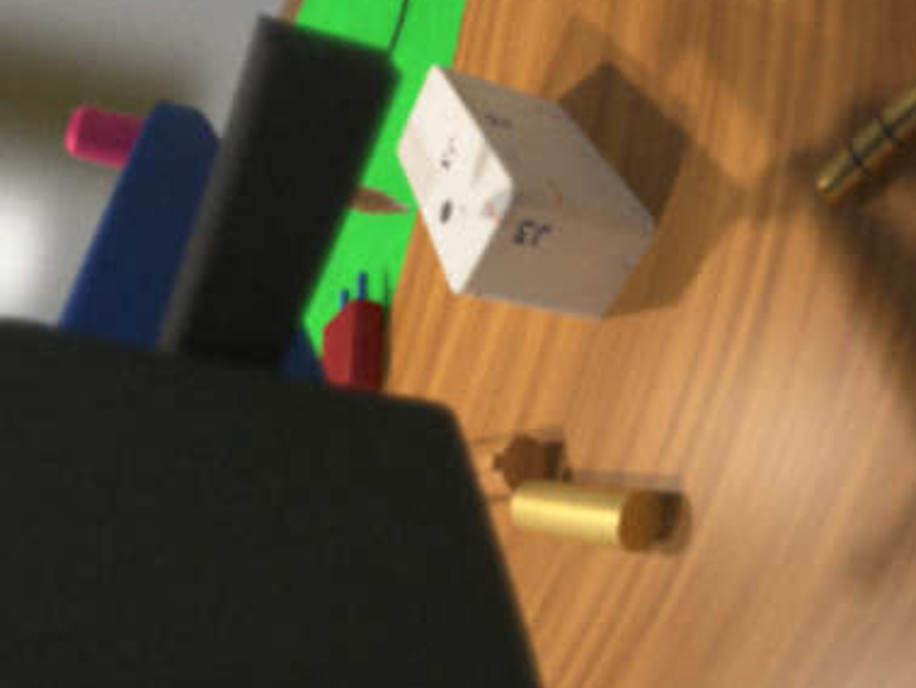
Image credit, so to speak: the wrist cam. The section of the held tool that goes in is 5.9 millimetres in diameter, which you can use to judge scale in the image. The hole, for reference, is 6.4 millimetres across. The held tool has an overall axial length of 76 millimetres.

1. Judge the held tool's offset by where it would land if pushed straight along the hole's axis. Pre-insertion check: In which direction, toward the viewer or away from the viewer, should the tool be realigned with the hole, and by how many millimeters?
Away from the viewer, 8.8 mm
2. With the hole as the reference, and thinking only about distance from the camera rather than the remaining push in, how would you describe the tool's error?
Closer to the camera than the target
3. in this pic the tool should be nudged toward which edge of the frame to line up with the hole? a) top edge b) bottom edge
a
